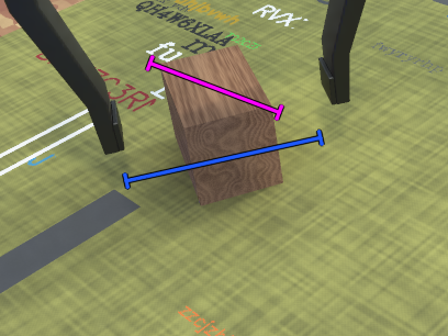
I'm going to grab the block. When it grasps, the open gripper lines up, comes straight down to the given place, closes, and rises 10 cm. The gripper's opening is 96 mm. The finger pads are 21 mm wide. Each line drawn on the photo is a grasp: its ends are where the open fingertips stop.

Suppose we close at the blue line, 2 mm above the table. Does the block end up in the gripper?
Yes
